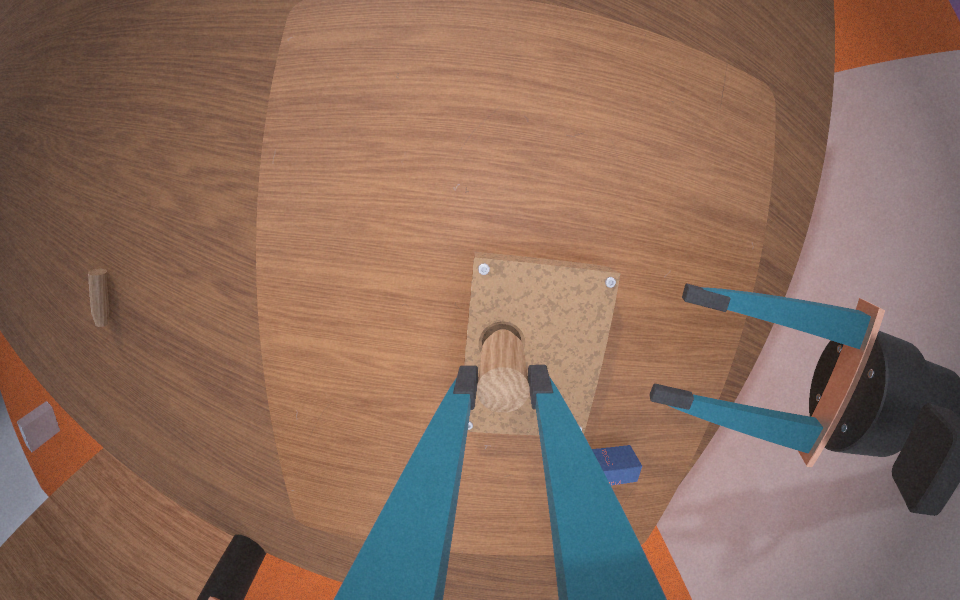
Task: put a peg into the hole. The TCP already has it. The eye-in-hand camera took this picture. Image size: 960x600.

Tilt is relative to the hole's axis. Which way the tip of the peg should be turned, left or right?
It should be turned to the left.
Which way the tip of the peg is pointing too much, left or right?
It points too much to the right.
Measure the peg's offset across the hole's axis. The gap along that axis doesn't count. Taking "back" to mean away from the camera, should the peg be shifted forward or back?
back
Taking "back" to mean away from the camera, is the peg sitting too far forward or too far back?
too far forward
